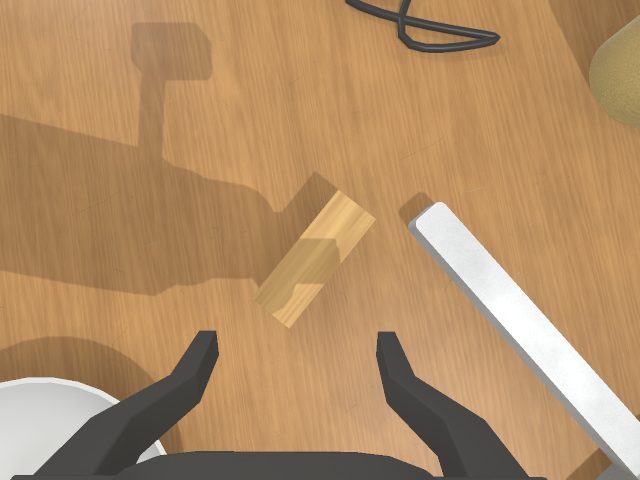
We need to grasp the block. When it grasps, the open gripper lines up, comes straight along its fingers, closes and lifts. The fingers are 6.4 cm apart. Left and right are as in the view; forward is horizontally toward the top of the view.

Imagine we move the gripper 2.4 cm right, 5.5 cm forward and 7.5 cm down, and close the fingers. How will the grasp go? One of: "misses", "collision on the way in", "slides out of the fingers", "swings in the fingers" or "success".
success
